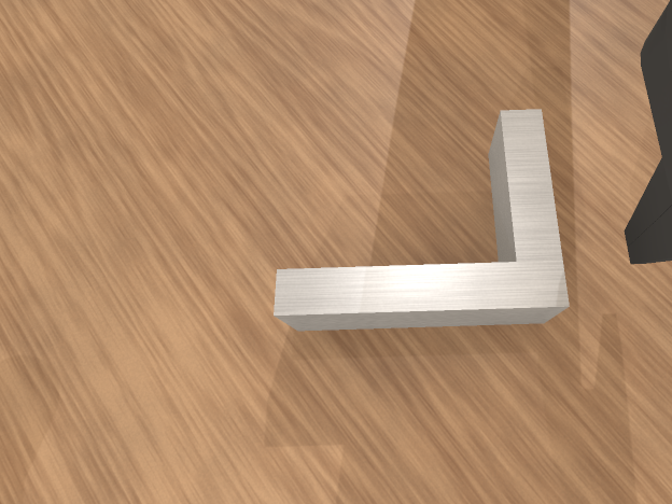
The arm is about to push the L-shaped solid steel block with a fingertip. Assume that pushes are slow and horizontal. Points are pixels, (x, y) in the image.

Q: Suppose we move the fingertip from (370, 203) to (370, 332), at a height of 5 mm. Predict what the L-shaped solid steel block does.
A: It slides, and turns counterclockwise by about 25° (seen from above).
